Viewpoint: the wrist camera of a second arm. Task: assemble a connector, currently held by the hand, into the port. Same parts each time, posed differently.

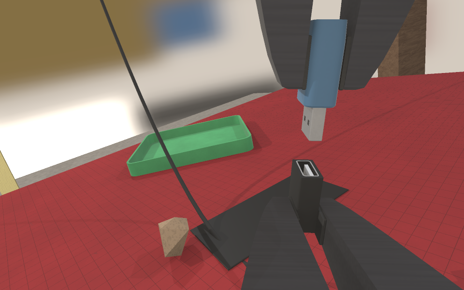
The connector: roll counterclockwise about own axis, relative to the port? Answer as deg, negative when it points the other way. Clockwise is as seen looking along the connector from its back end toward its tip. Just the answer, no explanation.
0

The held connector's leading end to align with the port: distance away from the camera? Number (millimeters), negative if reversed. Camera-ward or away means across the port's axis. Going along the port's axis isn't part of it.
0.0

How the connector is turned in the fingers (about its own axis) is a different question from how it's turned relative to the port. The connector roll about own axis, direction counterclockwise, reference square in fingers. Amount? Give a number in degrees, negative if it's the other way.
0

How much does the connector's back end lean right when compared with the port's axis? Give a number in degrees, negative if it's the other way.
0

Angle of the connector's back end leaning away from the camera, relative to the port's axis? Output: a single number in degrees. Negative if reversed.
0

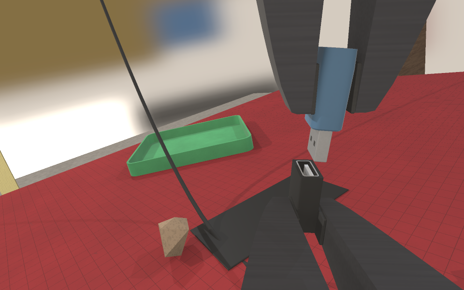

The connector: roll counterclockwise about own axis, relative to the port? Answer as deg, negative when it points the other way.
-2

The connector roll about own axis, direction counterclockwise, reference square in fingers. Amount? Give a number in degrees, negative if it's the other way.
-3

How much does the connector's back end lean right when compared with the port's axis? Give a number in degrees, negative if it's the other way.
2

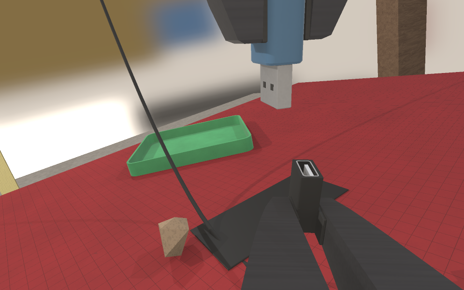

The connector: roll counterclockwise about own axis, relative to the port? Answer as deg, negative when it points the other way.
18

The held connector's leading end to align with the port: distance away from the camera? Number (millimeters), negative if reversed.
16.6

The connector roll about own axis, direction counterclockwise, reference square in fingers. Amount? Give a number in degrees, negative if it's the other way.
0

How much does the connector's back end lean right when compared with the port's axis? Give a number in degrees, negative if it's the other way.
-3

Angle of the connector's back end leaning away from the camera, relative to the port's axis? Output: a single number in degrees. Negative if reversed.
-1

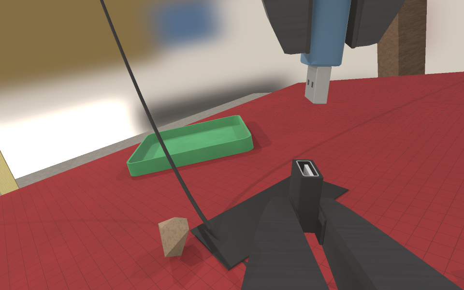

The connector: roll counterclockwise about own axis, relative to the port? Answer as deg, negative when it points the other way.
0

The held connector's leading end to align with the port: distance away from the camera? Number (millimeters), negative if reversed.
0.0

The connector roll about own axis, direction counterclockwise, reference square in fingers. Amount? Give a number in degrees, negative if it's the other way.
1

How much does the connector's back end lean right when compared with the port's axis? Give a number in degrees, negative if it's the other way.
0

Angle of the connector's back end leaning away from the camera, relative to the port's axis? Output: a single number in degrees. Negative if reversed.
0

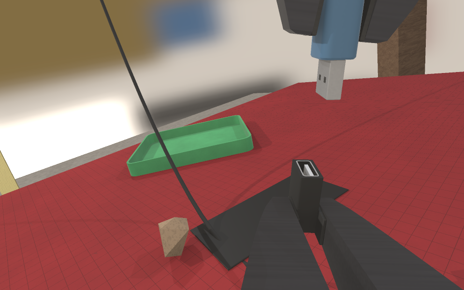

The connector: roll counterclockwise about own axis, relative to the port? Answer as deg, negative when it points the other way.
1

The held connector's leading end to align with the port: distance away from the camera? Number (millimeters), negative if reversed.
3.2

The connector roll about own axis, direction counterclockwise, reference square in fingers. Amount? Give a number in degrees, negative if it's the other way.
0

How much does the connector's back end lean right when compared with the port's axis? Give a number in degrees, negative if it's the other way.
-1

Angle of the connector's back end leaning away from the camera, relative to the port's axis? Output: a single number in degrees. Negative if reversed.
-2

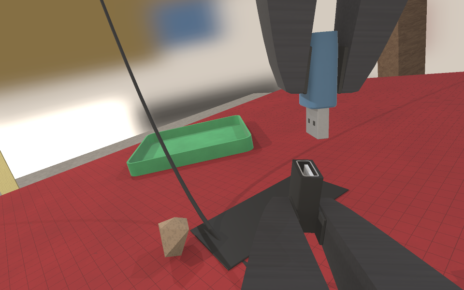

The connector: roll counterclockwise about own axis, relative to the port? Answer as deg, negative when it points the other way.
7

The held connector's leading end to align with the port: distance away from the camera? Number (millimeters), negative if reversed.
-10.9

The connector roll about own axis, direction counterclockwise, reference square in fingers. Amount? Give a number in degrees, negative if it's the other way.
0

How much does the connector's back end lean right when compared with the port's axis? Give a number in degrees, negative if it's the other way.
-7

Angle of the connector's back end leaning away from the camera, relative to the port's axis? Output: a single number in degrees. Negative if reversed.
3

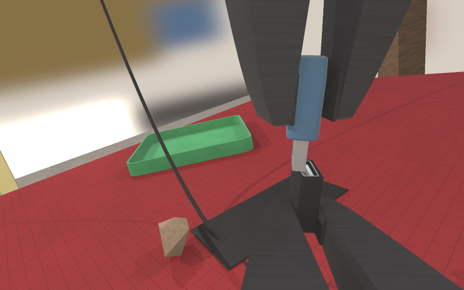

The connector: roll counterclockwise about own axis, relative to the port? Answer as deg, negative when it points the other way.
-10

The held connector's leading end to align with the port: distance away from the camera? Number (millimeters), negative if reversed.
3.9

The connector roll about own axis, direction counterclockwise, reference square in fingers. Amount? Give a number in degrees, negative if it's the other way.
-30

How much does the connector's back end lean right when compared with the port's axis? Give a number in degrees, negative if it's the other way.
0

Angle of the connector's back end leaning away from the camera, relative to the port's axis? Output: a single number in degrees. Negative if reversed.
0

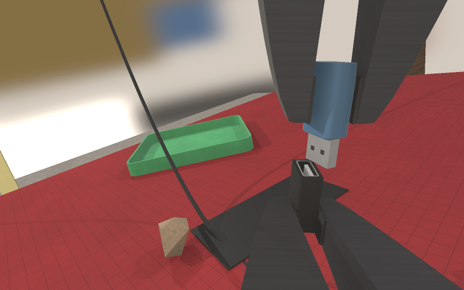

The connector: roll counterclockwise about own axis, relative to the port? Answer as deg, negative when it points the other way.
27

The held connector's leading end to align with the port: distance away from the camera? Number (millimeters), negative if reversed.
-5.7

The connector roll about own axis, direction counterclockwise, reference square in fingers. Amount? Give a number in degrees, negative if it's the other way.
27

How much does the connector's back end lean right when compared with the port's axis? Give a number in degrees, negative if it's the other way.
-1

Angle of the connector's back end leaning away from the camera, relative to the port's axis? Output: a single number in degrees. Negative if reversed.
2
